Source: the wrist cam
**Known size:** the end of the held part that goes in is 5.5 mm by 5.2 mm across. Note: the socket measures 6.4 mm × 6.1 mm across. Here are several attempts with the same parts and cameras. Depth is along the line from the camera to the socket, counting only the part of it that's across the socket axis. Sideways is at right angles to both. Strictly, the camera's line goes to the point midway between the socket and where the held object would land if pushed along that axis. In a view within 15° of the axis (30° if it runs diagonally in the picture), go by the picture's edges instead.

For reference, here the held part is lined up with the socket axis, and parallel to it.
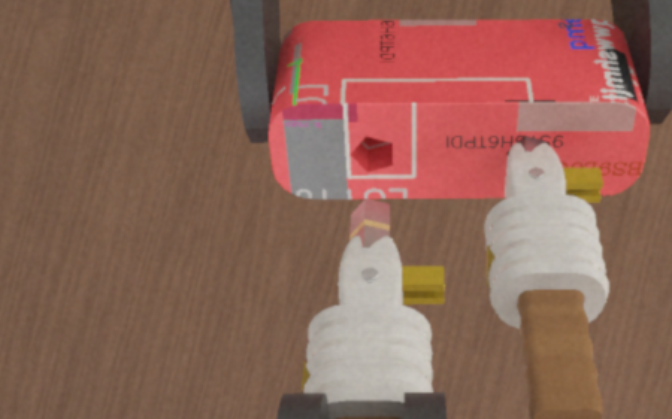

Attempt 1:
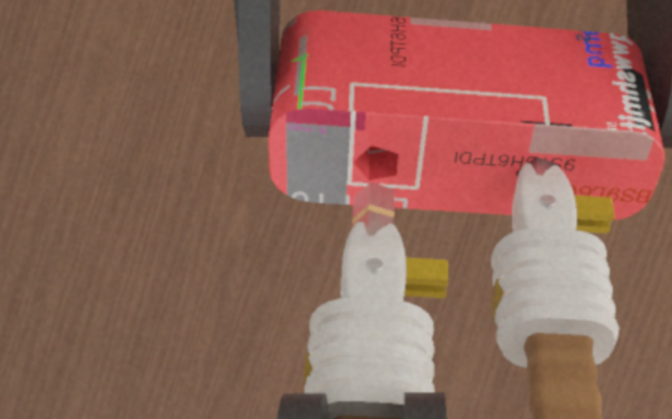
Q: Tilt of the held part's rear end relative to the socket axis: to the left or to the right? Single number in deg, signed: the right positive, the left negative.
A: 0

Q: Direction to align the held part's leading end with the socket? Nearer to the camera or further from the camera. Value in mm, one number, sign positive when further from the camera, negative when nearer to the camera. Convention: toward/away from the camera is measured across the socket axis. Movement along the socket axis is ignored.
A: 0.0

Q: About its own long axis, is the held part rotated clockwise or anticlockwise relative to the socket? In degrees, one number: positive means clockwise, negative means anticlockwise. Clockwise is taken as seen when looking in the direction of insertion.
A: 0

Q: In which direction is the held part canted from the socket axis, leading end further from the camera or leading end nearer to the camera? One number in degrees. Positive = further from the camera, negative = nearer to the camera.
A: 0

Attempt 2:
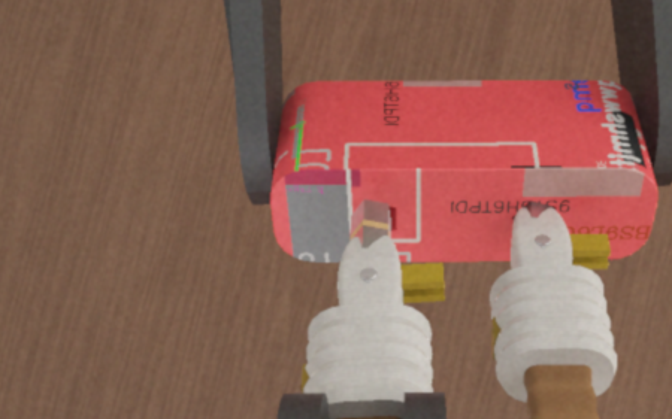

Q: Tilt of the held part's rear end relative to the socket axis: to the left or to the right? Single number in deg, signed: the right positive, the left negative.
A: 0

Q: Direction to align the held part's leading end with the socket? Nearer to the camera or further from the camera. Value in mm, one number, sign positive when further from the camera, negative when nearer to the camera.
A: 4.6

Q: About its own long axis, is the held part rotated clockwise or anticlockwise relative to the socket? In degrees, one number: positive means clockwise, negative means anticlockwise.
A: -4

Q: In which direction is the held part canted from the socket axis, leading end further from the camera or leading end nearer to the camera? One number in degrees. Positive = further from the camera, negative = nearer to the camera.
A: -1

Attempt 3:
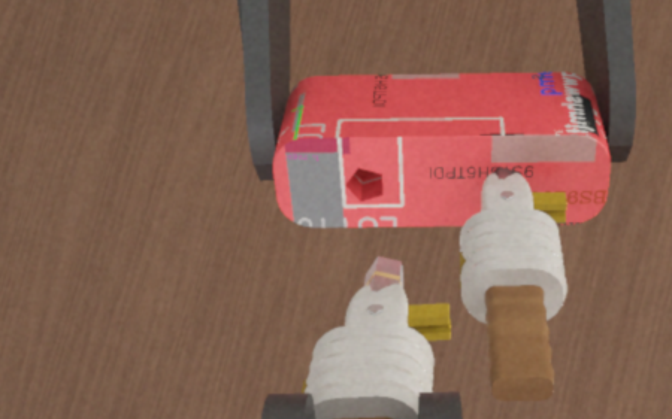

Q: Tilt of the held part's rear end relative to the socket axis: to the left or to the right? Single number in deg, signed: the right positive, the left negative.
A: -2

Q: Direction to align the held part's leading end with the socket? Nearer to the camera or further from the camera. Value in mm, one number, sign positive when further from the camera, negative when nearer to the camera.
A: 3.1

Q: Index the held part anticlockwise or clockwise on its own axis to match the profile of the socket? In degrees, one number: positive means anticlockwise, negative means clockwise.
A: -4

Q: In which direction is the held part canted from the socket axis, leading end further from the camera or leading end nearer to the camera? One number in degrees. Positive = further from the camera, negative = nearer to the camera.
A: 7

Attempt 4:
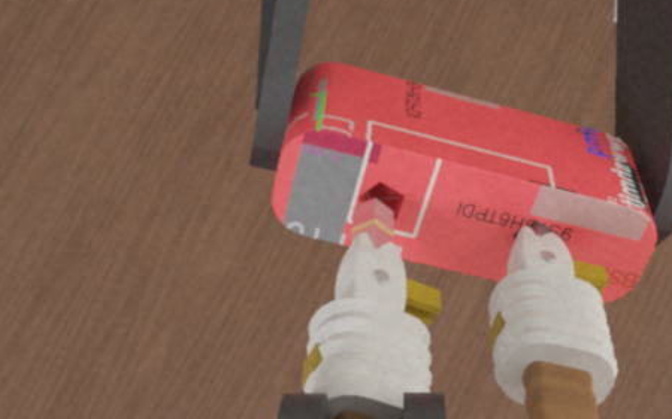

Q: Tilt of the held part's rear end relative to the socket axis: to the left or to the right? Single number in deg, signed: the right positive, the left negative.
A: 1

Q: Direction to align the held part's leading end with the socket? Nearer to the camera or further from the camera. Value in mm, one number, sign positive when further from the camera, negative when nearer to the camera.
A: 0.2

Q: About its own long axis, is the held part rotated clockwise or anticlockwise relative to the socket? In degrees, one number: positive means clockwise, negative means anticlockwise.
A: 12

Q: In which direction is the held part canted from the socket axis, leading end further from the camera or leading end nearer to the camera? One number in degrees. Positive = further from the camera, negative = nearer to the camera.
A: -9

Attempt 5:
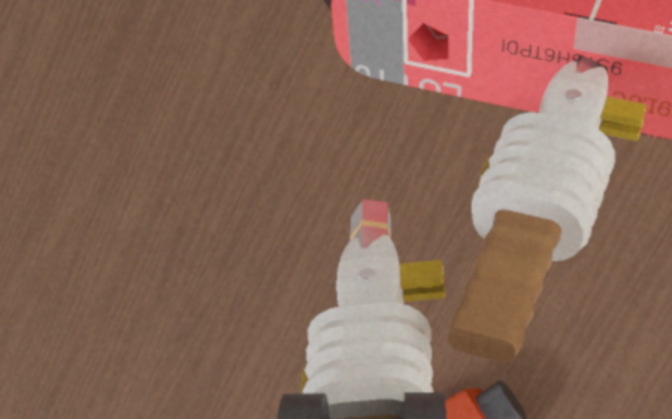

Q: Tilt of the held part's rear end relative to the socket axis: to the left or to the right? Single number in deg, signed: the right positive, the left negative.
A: 16

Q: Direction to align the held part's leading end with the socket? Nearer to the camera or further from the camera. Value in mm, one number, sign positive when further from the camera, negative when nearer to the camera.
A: -9.6

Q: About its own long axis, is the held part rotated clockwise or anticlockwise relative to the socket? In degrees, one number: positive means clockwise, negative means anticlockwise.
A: -7

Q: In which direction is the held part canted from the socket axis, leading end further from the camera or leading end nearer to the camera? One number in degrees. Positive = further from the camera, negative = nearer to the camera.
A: 13

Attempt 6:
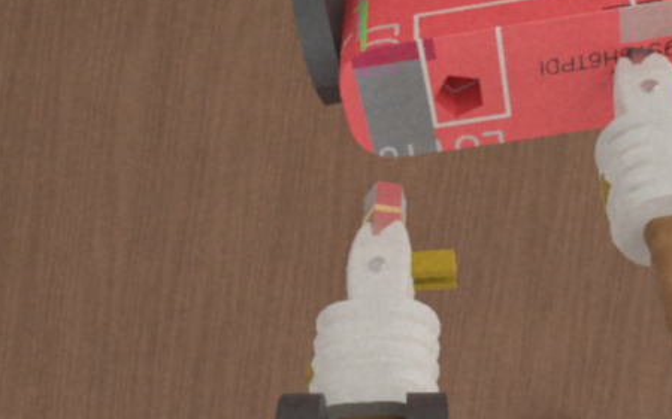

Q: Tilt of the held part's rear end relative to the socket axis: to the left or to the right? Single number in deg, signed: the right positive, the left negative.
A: -3

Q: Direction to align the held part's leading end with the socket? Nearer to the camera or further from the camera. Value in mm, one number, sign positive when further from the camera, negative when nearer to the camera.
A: -12.6

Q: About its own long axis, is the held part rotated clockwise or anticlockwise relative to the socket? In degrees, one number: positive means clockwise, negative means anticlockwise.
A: 2

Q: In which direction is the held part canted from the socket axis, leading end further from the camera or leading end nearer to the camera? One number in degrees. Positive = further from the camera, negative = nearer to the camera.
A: -5
